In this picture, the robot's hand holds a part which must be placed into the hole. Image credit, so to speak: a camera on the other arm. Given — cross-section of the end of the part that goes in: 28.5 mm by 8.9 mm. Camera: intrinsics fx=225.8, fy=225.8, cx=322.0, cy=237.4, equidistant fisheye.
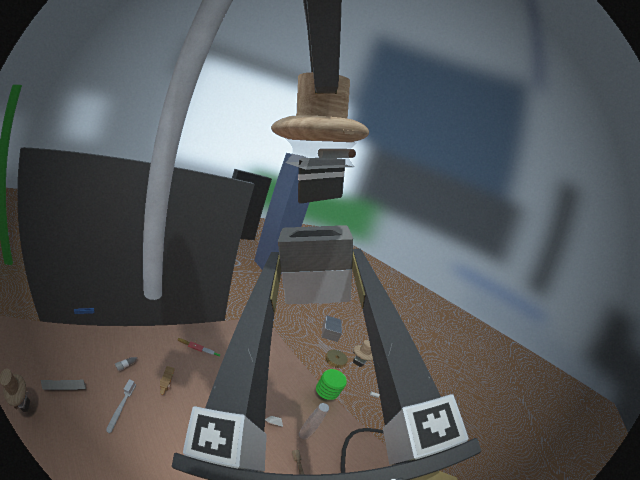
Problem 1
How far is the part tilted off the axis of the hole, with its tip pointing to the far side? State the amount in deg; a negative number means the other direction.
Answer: 5.5
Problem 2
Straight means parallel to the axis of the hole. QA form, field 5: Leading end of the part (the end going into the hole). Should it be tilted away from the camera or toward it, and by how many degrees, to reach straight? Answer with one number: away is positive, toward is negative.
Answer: -5.5°
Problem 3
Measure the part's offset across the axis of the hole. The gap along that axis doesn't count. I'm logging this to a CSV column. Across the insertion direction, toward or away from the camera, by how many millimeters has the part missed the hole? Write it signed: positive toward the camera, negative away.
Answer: 6
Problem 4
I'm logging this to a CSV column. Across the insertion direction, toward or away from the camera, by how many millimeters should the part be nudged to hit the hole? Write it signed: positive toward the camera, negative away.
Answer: -6
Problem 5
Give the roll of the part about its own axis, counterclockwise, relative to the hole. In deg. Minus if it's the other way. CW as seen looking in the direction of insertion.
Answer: 30.8
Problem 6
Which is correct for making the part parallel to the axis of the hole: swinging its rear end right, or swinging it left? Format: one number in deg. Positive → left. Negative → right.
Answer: 4.4
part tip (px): [317, 198]
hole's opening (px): [315, 232]
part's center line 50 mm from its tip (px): [322, 106]
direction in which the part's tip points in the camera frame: [-0.06, 0.89, 0.46]
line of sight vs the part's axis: 72.7°
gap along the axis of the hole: 23 mm
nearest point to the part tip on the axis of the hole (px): [313, 196]
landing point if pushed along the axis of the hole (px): [319, 236]
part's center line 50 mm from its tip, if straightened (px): [315, 107]
